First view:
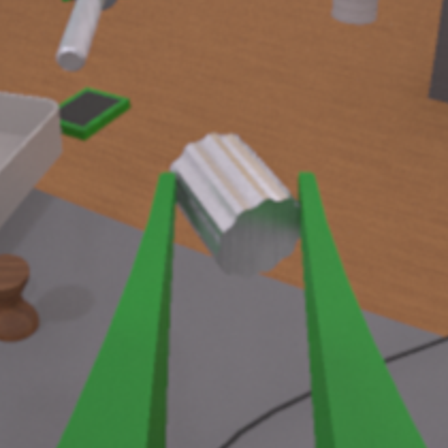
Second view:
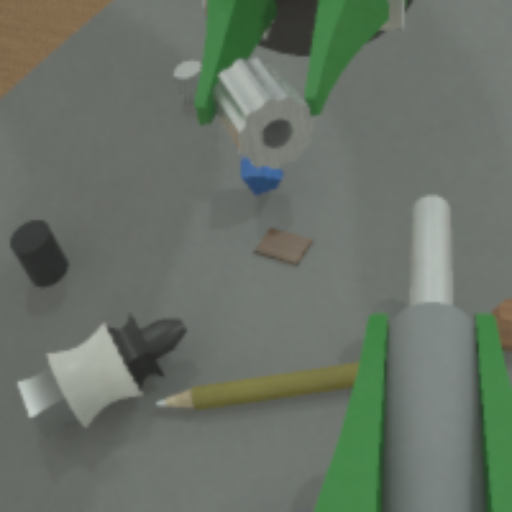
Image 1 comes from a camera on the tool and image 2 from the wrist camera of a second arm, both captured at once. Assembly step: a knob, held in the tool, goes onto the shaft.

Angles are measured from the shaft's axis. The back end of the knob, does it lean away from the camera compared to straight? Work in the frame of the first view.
No
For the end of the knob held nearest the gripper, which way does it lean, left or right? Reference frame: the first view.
right
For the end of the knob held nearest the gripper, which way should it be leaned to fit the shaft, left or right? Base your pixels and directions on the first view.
left
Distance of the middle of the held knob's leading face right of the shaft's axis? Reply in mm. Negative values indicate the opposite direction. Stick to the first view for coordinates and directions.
+32
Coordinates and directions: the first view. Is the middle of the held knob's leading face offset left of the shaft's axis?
no
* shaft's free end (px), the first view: (70, 60)
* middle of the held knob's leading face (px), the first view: (209, 172)
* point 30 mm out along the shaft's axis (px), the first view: (40, 152)
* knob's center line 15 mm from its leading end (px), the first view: (248, 221)
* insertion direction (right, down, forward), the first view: [-0.05, -0.64, 0.77]
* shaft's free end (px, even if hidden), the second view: (431, 209)
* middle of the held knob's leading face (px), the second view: (277, 133)
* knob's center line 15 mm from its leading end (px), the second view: (254, 101)
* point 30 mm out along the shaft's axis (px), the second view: (431, 122)
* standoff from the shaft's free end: 33 mm
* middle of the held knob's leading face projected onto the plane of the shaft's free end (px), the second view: (251, 228)
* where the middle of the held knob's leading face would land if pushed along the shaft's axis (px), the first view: (216, 68)
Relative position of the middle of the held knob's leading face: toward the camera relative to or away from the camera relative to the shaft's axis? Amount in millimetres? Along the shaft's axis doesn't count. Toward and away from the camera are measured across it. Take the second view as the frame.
away, 9 mm
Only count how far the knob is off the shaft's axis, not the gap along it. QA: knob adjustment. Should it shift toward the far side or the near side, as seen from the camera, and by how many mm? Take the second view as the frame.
Near side, 9 mm
